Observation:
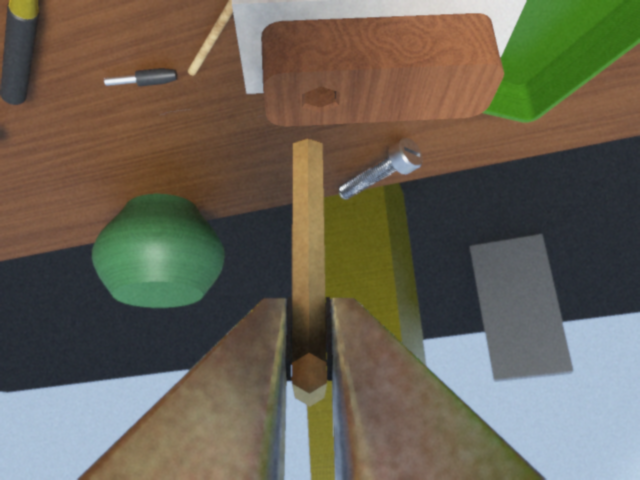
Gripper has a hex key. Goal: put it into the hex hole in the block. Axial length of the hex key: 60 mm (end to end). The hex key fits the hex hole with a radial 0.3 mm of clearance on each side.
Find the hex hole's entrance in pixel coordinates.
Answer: (320, 100)

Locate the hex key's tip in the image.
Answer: (307, 146)

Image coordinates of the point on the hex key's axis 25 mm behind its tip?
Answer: (308, 240)

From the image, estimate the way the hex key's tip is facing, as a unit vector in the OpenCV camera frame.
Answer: [-0.01, -0.93, 0.38]

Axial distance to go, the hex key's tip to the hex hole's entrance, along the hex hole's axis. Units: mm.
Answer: 12 mm

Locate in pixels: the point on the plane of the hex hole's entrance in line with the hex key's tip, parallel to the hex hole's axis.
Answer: (305, 105)

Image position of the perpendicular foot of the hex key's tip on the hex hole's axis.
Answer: (324, 140)

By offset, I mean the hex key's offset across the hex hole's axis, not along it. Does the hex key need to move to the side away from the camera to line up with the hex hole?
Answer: No

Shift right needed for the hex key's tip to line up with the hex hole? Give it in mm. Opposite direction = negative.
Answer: 4

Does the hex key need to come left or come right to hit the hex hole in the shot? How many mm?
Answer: Right, 4 mm

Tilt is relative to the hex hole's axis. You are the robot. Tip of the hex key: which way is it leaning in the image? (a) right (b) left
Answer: a

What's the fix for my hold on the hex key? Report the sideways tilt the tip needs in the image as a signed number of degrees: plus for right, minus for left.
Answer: -3°
